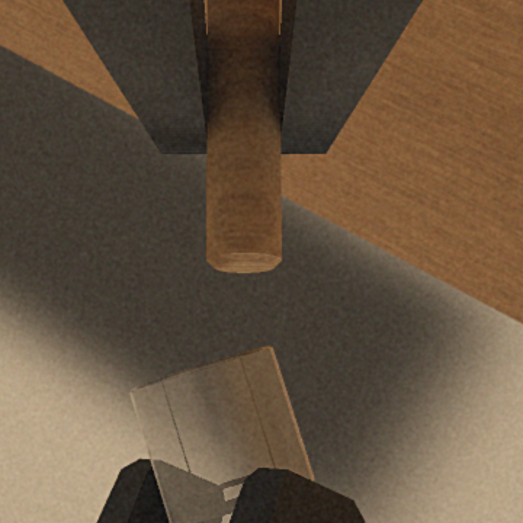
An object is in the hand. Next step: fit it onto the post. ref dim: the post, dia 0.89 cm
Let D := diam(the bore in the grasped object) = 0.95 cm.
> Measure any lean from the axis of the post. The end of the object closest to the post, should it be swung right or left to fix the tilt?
It should be swung right.

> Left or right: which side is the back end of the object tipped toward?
Right

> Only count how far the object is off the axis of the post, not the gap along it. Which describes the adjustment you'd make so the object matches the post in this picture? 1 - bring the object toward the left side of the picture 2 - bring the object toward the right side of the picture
2

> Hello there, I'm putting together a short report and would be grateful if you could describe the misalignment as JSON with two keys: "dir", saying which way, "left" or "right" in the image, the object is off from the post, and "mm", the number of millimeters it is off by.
{"dir": "left", "mm": 5}

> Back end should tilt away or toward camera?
toward

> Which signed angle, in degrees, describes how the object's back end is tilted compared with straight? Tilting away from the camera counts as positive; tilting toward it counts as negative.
+4°

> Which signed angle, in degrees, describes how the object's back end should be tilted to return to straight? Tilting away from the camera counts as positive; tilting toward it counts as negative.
-4°

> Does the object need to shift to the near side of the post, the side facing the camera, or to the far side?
far
